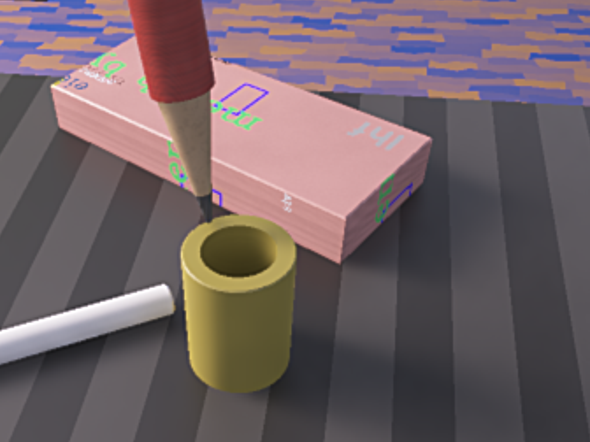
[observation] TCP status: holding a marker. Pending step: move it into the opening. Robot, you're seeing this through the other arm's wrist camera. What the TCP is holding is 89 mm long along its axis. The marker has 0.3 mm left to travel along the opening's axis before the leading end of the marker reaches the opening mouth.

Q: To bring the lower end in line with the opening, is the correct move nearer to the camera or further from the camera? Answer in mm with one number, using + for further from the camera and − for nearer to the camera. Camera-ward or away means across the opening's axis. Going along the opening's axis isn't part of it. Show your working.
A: Lower end at (209, 221), opening at (238, 250)
Gap along the axis ≈ 0.3 mm
Pushed straight in, it lands at (209, 222)
Its miss has a component of 29.2 px further from the camera
Scale that way ≈ 2.49 px/mm
Offset = 29.2 / 2.49 = 11.7 mm
Final answer: -11.7
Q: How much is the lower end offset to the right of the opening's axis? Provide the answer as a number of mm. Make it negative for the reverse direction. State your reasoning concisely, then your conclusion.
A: Lower end at (209, 221), opening at (238, 250)
Gap along the axis ≈ 0.3 mm
Pushed straight in, it lands at (209, 222)
Its miss has a component of 28.7 px to the left
Scale that way ≈ 3.79 px/mm
Offset = 28.7 / 3.79 = 7.6 mm
Final answer: -7.6
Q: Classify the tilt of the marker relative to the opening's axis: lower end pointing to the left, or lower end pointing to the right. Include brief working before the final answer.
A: Lower end at (209, 221)
50 mm back along its center line: (171, 32)
If it were straight, that would be at (201, 42)
The difference has a component of 30.6 px to the left
At about 4.51 px/mm, that's 30.6 / 4.51 = 6.8 mm
Its top leans asin(6.8 / 50) = 8° that way, so its lower end points to the right
Final answer: Right
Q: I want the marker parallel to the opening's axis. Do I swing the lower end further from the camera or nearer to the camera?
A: Further
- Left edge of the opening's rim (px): (199, 252)
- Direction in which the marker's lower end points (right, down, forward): [0.19, 0.73, 0.66]
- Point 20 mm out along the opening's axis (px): (238, 187)
